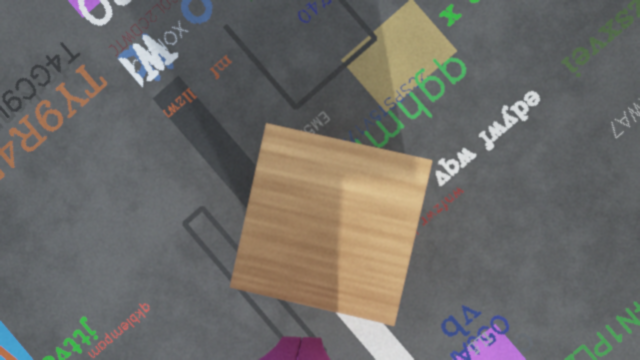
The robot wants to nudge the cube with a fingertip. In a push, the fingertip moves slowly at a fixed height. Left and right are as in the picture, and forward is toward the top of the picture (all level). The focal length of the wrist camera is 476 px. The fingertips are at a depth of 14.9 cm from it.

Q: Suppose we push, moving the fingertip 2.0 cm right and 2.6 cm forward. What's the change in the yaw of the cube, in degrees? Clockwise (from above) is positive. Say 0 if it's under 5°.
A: -20

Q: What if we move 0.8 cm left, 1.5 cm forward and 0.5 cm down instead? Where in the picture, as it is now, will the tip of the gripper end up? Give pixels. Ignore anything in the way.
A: (278, 291)

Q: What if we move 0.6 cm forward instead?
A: (301, 326)
